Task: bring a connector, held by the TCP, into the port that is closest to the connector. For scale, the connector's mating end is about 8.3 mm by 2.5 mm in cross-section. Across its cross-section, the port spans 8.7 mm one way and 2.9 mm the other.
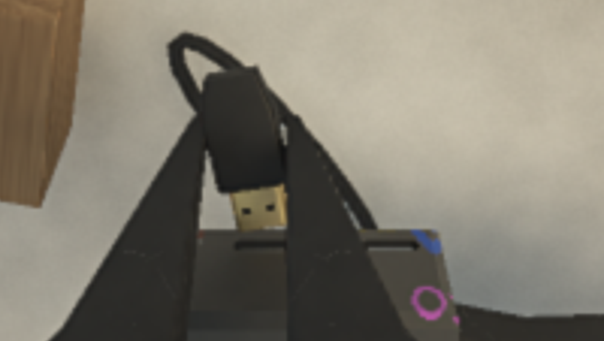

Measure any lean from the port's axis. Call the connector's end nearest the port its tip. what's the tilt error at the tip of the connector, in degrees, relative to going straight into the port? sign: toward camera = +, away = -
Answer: +12°
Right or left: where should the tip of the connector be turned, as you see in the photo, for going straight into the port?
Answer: left
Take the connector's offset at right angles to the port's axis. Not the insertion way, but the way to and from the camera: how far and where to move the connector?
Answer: 2.3 mm closer to the camera
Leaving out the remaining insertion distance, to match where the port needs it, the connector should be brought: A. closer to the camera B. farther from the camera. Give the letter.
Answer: A
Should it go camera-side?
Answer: Yes.
